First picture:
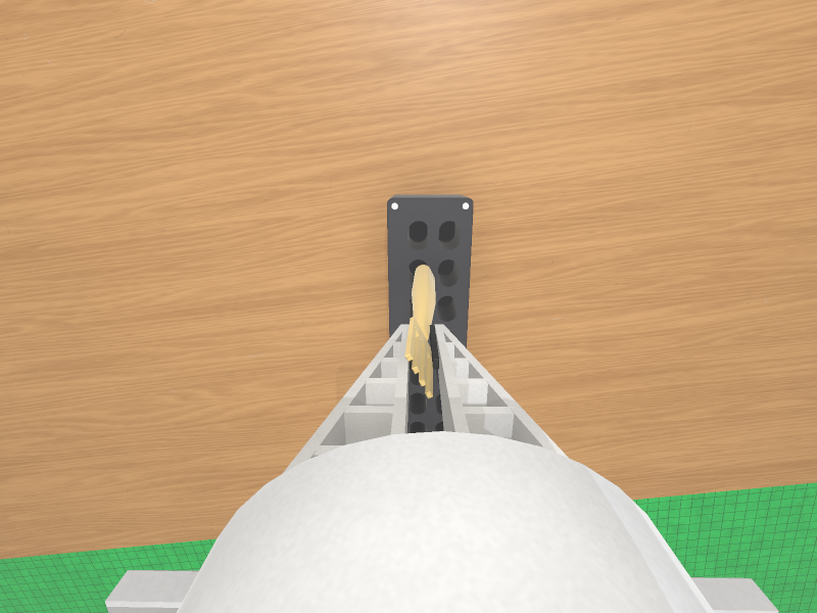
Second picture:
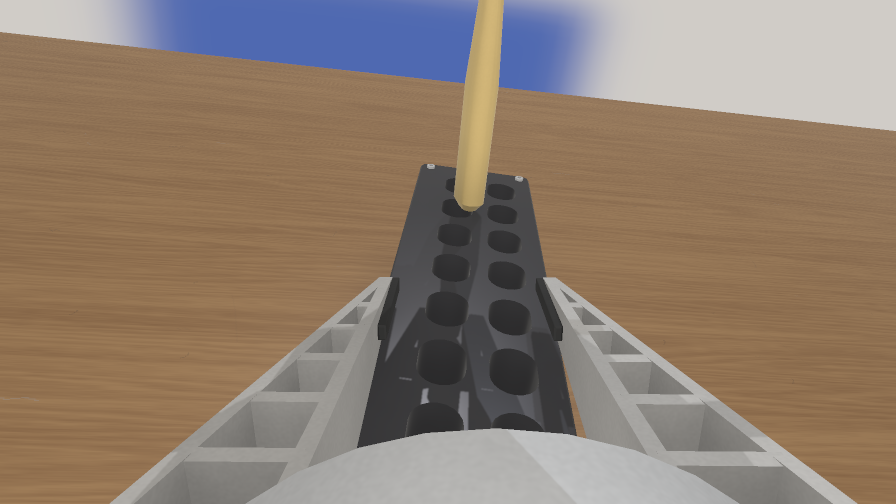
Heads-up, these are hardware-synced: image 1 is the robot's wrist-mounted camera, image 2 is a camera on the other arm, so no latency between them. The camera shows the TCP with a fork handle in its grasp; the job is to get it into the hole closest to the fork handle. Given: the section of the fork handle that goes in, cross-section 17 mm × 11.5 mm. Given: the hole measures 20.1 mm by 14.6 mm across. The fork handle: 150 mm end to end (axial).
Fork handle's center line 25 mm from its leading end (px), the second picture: (473, 155)

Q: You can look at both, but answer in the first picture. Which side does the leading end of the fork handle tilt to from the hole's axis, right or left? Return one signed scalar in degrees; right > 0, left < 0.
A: 2.2

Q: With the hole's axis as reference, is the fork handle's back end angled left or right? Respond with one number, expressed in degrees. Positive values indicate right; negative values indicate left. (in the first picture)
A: -2.2
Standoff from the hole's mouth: 1.7 mm
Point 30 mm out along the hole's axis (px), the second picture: (466, 146)
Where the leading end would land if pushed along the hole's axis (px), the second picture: (467, 210)
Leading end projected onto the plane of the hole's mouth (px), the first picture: (424, 274)
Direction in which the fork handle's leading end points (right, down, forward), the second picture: [-0.09, 0.87, 0.49]
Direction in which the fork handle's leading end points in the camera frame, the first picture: [0.05, -0.31, 0.95]
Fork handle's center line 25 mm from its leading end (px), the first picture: (424, 283)

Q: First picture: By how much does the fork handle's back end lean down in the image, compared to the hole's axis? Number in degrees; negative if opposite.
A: 0.0

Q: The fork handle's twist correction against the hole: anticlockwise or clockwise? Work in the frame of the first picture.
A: The twist correction is clockwise.
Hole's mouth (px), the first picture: (418, 273)
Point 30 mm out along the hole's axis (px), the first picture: (418, 284)

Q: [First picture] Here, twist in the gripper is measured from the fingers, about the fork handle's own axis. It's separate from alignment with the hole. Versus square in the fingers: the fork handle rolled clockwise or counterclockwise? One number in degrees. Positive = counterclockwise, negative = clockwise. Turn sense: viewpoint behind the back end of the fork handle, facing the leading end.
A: 26.3

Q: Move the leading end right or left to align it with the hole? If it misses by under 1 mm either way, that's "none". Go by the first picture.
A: Left

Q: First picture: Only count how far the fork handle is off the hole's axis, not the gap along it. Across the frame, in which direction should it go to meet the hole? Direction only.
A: left
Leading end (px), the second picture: (467, 206)
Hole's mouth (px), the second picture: (457, 208)
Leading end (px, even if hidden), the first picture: (425, 274)

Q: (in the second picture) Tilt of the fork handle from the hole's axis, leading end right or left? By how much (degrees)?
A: 2.2 degrees right

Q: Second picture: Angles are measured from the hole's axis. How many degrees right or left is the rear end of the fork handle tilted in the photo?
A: 2.2° left.
